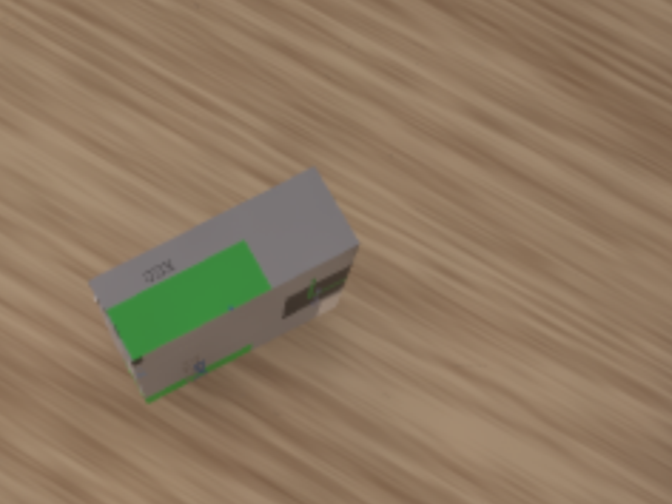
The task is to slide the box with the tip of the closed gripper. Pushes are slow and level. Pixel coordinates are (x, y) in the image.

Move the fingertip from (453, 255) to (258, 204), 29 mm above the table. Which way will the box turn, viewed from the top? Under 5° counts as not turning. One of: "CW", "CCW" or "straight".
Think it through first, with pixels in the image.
In the image, it goes mostly left.
The center of mass is at (224, 295). Projected to the push's height, it's at (224, 286).
The push's line passes above the center of mass.
Pushing left, above the center of mass, turns it counterclockwise.
Answer: CCW
